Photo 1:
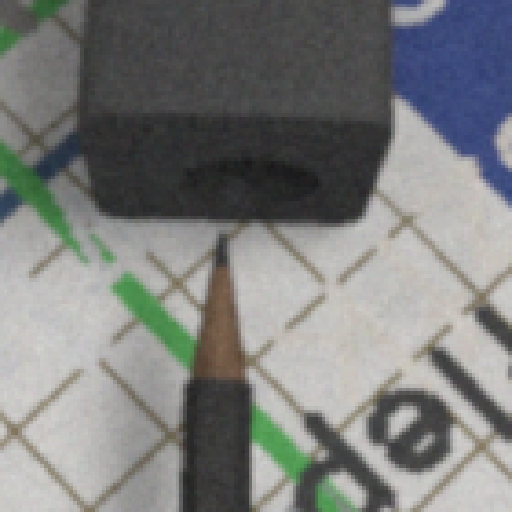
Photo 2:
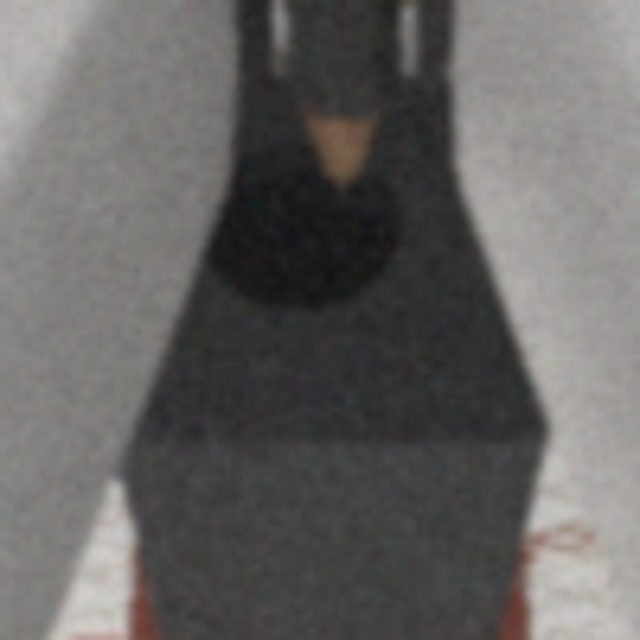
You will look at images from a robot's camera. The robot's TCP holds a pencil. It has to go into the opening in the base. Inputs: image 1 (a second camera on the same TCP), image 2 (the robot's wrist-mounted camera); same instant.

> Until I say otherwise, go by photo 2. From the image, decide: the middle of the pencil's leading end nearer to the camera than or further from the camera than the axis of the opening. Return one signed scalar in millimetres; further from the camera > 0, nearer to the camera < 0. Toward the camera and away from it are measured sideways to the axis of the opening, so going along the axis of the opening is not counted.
-1

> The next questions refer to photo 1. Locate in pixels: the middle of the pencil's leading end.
[222, 233]

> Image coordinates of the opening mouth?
[252, 183]

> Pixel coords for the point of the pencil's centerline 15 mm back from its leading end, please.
[218, 365]

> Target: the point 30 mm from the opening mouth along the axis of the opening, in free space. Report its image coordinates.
[246, 447]

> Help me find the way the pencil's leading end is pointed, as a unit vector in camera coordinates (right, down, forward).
[0.01, -0.99, 0.10]

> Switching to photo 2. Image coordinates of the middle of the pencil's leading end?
[342, 193]

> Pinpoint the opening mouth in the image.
[299, 224]

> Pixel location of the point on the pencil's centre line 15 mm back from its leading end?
[343, 92]

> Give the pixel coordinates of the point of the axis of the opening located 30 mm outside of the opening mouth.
[294, 17]

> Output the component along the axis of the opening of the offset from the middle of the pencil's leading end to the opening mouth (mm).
6

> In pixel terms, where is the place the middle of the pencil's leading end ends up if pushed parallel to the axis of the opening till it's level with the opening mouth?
[342, 231]

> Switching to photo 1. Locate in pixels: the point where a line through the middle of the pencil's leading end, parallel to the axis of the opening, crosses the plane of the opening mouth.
[224, 180]

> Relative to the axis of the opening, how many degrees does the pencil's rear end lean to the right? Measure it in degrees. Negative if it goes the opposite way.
0
